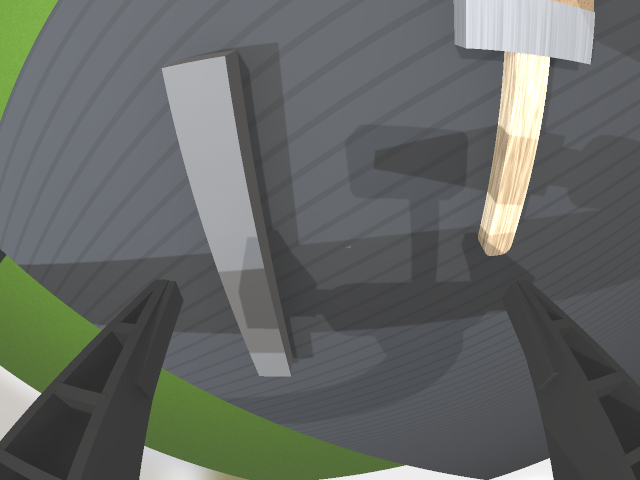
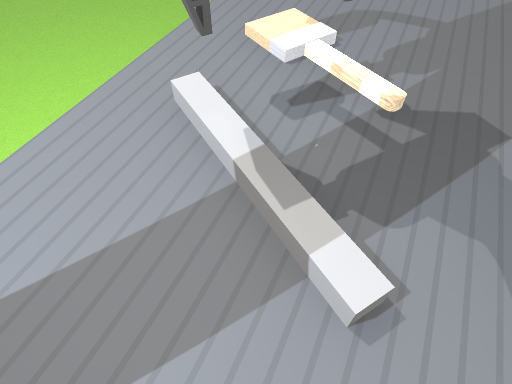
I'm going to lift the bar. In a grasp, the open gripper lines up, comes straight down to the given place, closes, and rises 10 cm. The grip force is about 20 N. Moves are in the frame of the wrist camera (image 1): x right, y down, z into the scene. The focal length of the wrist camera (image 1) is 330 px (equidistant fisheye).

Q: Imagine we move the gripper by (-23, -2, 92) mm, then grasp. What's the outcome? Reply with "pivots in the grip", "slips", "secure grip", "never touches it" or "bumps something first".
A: secure grip

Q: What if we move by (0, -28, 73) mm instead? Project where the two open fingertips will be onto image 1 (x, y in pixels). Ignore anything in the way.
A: (237, 215) and (433, 218)
